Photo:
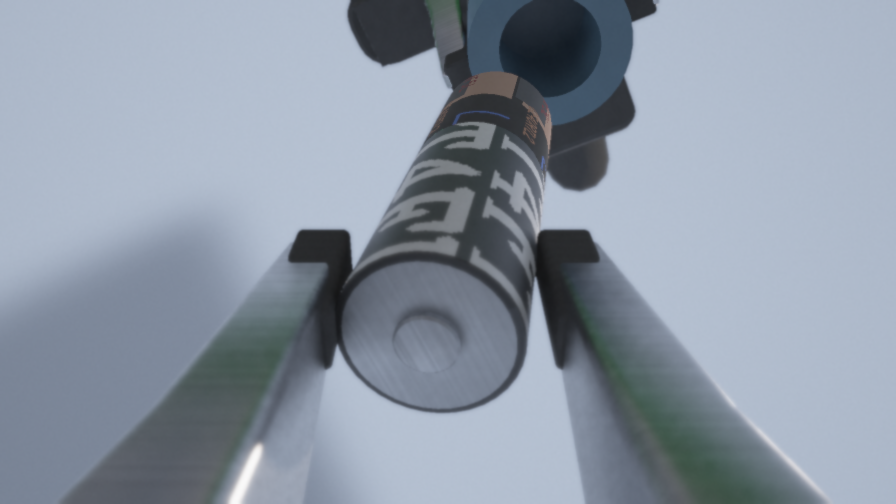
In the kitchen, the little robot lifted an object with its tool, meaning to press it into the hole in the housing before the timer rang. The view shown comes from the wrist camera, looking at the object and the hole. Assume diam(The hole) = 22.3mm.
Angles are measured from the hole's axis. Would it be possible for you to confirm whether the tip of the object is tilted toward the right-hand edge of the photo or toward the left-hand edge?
It is tilted toward the right-hand edge.

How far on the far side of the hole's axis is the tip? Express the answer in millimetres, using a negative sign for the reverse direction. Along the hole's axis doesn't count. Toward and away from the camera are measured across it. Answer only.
3

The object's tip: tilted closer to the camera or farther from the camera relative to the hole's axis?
farther
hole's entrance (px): (549, 48)
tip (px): (495, 125)
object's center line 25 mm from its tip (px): (479, 176)
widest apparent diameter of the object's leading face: 110 px
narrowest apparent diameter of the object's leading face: 105 px
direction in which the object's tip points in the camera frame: [0.16, -0.48, 0.86]
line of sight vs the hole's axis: 18 degrees
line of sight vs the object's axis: 19 degrees
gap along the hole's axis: 29 mm
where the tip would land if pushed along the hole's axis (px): (491, 75)
